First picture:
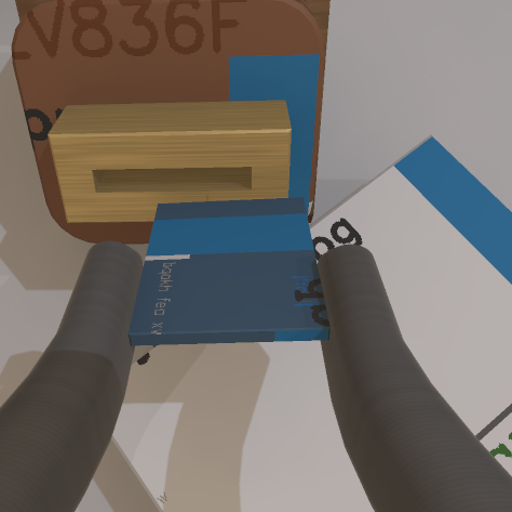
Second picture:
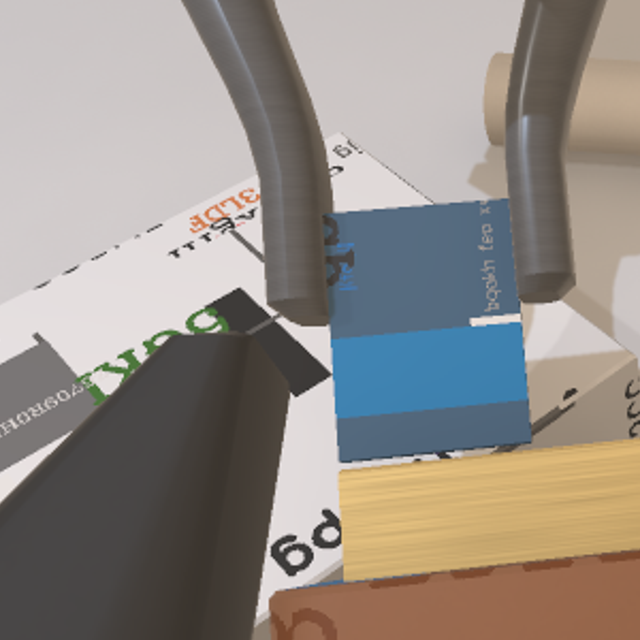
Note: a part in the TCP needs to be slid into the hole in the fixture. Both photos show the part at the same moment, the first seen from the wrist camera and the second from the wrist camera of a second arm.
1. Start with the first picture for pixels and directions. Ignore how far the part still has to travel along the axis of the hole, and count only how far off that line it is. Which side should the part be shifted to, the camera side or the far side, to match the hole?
The camera side, 3 mm.
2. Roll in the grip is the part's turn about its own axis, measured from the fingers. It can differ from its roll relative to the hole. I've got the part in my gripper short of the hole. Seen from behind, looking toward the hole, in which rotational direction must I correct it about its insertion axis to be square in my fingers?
Clockwise
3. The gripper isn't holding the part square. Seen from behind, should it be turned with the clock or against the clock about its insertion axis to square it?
It should be turned with the clock.
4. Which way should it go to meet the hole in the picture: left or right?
Left
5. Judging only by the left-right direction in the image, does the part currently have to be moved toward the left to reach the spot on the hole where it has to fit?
Yes
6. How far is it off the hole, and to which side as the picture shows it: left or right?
10 mm to the right
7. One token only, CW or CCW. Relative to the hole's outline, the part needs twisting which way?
CW
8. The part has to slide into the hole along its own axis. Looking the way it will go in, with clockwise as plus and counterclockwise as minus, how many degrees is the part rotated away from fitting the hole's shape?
-2°
